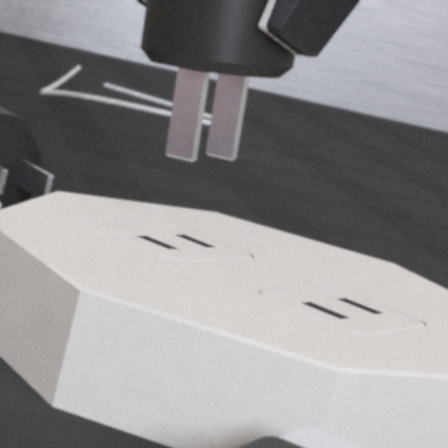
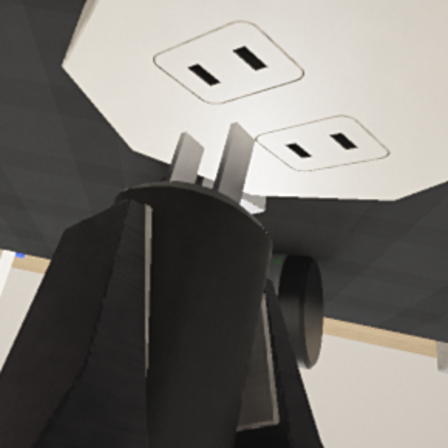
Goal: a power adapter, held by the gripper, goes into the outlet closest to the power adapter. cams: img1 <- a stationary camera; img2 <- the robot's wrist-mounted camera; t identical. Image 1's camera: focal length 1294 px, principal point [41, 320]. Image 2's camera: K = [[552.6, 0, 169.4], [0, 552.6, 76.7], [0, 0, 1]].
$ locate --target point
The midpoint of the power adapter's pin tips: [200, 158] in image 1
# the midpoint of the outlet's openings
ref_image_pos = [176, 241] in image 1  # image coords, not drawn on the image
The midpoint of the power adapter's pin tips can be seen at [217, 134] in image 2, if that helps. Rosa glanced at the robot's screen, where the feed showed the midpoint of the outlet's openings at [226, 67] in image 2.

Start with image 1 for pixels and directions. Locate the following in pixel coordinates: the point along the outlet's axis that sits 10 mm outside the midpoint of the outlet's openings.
[189, 192]
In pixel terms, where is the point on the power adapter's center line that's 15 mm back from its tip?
[213, 79]
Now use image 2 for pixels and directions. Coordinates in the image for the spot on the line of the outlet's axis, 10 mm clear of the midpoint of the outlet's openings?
[219, 106]
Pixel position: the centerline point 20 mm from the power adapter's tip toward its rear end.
[190, 229]
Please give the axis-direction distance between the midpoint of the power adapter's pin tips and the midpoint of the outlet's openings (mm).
17 mm
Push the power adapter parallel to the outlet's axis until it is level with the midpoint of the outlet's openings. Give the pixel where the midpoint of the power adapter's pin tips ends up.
[229, 66]
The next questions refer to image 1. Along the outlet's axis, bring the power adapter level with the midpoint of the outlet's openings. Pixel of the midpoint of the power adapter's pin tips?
[179, 241]
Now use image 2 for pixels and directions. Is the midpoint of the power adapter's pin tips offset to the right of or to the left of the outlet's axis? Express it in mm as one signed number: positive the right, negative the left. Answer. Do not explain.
1
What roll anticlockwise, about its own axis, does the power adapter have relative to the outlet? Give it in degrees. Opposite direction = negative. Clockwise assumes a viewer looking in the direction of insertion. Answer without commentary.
-2
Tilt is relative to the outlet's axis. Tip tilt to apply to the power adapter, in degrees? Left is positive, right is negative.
+6°
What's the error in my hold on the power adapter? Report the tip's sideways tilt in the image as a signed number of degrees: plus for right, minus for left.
6°
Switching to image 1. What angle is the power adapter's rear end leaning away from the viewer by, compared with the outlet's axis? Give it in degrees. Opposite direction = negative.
1
